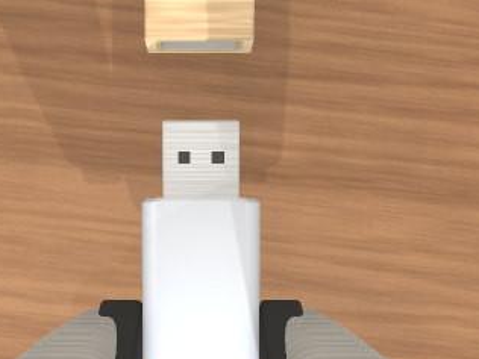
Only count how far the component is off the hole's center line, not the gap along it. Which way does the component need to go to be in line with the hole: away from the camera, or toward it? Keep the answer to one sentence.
It needs to go away from the camera.
